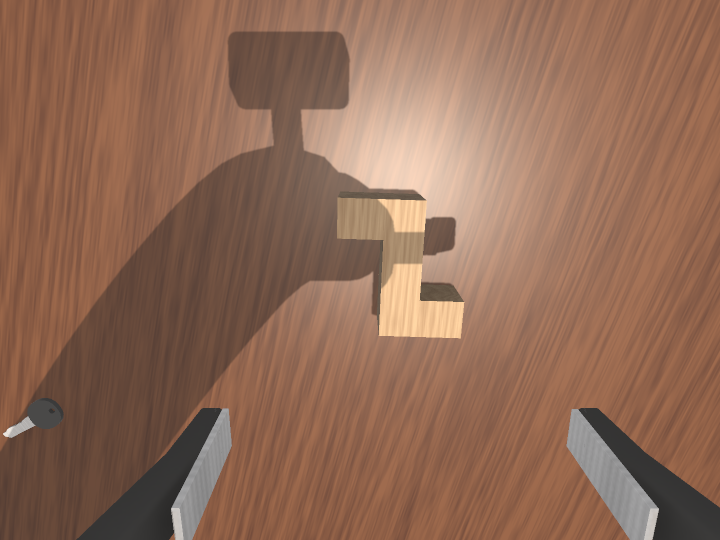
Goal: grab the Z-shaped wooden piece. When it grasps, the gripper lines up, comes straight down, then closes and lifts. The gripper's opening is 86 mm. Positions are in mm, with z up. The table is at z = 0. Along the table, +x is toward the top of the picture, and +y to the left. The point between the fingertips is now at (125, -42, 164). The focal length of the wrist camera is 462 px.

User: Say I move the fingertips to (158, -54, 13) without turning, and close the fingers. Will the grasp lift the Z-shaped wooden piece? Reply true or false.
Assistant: true
